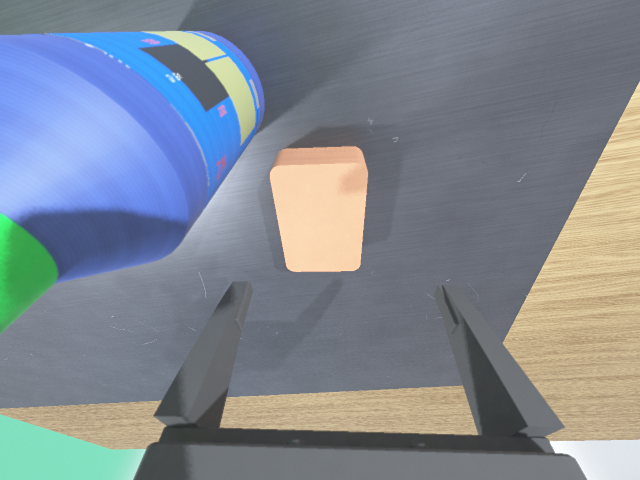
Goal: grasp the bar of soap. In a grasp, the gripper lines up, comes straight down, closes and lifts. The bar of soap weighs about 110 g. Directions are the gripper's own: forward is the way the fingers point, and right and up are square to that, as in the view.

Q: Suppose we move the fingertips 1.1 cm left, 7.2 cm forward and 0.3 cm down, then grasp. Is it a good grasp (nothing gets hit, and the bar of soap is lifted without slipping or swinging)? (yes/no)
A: yes

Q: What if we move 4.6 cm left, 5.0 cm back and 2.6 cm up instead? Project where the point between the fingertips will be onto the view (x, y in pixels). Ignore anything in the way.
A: (200, 362)

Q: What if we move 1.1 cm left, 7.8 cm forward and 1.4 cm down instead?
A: (323, 221)
